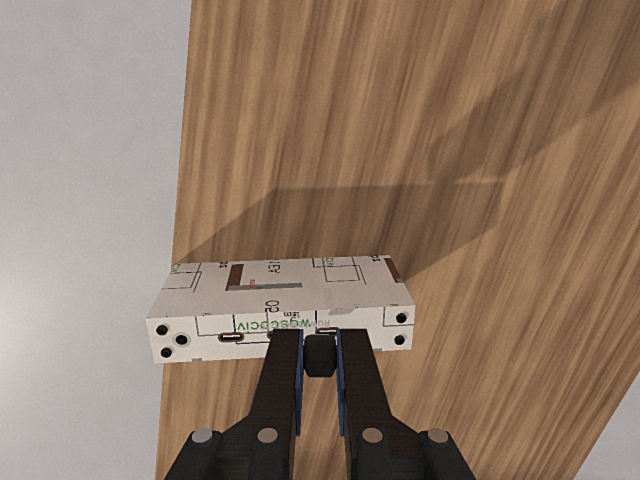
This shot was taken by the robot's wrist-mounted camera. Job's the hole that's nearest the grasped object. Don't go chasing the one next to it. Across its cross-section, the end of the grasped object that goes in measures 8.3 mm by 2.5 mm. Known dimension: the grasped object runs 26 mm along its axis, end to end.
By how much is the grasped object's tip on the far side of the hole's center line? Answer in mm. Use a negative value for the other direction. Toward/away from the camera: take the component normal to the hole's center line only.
-3.7
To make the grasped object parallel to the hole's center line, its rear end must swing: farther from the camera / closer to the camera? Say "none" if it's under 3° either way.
farther
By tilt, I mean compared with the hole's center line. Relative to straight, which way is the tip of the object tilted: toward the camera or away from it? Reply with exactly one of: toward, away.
away
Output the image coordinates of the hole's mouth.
(327, 332)
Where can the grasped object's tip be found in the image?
(320, 336)
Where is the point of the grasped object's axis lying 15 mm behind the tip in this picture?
(320, 353)
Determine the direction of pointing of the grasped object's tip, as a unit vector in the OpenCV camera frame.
[0.00, -0.17, 0.99]
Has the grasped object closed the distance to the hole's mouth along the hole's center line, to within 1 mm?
no
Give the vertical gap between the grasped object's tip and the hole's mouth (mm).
7.2
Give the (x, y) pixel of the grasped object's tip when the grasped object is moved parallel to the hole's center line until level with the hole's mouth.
(318, 325)
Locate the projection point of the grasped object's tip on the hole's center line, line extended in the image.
(329, 343)
